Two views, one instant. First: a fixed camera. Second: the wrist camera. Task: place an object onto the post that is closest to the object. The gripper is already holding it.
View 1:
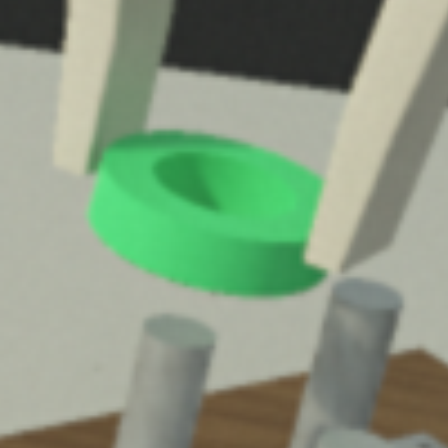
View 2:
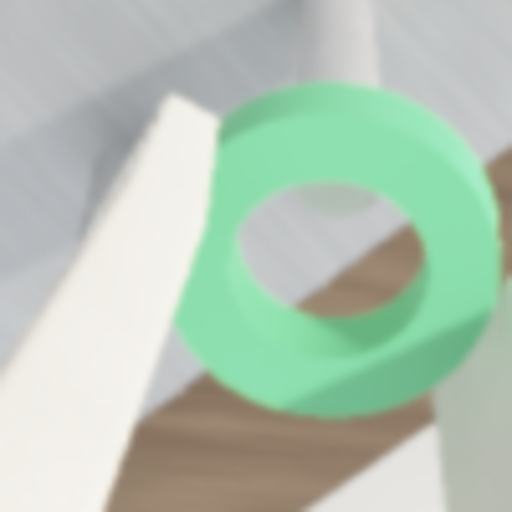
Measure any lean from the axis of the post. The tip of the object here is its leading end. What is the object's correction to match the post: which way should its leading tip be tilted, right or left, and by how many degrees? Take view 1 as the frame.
Right, 3 degrees

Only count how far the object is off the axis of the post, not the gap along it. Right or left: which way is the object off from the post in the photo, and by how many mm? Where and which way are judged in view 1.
Right, 0.7 mm

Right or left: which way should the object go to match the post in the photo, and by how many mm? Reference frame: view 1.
Left, 0.7 mm

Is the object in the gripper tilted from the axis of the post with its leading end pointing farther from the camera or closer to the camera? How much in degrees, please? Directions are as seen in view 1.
1° farther

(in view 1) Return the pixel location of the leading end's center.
(207, 241)

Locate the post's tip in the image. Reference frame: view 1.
(179, 330)

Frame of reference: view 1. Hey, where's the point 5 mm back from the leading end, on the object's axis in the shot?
(219, 201)

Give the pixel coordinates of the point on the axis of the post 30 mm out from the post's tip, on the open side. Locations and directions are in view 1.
(236, 88)

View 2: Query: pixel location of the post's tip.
(338, 174)

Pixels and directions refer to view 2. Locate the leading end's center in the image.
(332, 233)

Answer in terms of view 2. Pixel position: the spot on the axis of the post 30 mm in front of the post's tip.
(345, 341)

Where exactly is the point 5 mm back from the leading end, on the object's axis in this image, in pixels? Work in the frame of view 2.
(329, 260)

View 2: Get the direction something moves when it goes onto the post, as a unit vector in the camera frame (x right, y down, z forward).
[-0.01, -0.49, 0.87]

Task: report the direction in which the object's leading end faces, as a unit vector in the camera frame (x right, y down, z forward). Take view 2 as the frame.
[0.05, -0.47, 0.88]

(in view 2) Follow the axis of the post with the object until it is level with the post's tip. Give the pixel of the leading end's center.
(330, 175)

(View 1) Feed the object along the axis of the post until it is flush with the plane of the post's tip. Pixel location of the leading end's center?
(186, 331)
